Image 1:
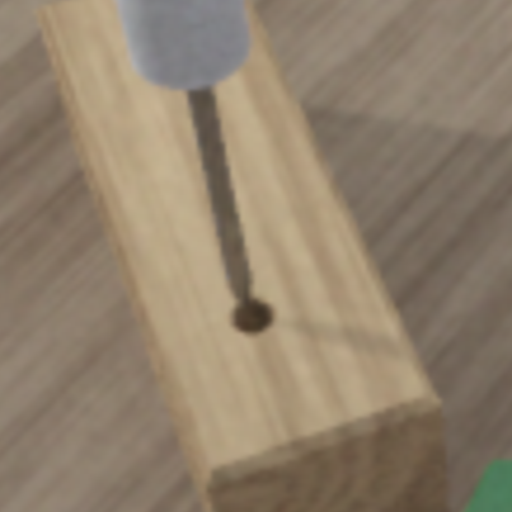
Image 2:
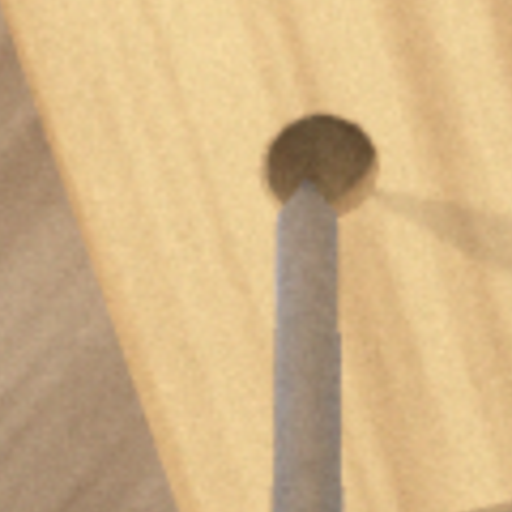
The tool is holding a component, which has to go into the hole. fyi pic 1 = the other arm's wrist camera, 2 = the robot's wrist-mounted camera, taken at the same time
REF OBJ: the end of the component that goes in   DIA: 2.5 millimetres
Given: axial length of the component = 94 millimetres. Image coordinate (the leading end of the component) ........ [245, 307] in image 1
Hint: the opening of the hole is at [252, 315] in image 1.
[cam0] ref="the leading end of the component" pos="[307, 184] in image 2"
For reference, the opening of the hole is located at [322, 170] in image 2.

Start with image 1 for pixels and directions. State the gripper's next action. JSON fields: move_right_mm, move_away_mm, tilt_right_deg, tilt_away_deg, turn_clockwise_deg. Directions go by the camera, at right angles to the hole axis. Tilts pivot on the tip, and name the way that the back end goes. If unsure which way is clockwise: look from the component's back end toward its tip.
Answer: {"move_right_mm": 0.6, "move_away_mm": -0.1, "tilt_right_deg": 0, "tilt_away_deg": 0, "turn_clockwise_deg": 0}
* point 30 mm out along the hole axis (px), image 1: [211, 111]
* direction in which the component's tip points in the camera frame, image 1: [-0.03, 0.64, 0.77]
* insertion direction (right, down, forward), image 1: [-0.03, 0.64, 0.77]
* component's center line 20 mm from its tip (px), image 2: [307, 427]
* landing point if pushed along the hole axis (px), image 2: [307, 169]
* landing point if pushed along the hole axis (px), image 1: [246, 315]

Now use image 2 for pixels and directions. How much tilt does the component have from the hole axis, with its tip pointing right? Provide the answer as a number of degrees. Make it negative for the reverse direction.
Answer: 0.1
